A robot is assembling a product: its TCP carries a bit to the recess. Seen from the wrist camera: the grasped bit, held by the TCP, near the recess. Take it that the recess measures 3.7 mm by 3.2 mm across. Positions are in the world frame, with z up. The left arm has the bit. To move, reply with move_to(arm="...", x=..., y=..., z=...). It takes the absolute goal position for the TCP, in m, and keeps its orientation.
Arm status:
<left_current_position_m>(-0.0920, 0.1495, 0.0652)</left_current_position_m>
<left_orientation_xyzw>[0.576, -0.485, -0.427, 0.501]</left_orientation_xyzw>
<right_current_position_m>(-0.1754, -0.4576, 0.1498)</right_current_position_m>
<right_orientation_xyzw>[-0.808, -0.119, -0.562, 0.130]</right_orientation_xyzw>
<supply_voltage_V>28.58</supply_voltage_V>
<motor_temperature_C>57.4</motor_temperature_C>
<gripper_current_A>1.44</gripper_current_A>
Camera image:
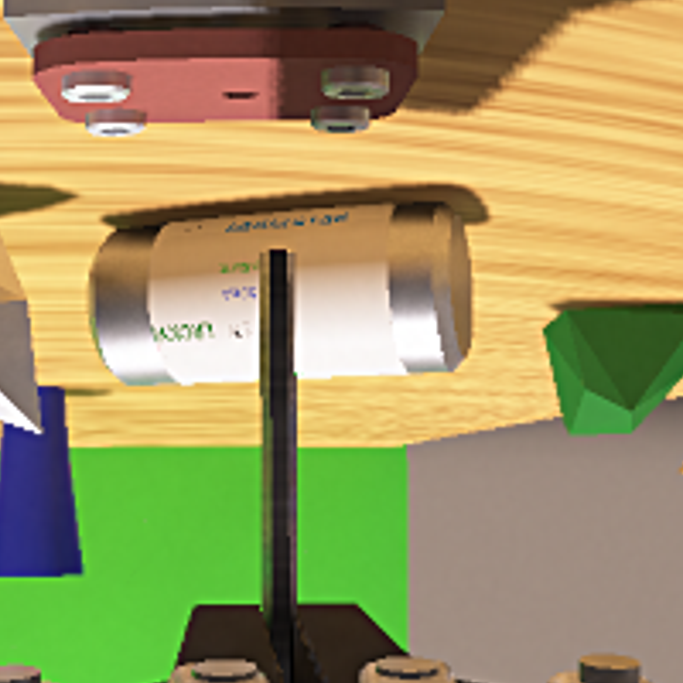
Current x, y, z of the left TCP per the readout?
(-0.0920, 0.1495, 0.0652)
